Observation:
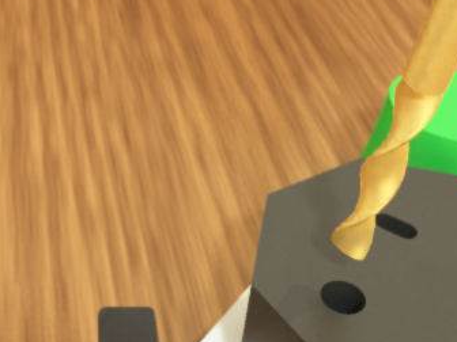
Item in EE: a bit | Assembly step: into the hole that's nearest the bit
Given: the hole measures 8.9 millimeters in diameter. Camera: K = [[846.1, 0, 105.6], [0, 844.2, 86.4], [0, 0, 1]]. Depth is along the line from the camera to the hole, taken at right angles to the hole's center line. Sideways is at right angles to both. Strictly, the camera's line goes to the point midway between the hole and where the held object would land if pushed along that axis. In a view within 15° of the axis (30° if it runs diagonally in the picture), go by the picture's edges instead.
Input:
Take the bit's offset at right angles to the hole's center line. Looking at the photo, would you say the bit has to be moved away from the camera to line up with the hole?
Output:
No

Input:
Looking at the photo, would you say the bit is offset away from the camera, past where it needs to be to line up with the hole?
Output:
Yes

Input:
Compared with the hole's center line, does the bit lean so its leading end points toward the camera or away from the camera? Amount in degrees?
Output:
away, 2 degrees

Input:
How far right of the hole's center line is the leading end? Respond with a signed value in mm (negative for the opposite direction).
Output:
-1.5

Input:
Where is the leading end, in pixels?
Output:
(347, 247)

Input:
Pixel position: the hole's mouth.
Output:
(343, 297)

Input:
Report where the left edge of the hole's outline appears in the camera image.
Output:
(320, 290)

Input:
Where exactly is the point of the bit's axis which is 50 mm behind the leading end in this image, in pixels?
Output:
(440, 44)

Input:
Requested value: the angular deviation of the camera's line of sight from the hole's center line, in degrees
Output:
45 degrees

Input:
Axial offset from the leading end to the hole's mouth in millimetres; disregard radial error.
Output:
8.8 mm

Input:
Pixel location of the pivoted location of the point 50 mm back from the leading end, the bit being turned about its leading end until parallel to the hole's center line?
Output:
(401, 27)

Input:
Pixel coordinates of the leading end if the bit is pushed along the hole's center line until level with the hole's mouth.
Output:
(339, 279)
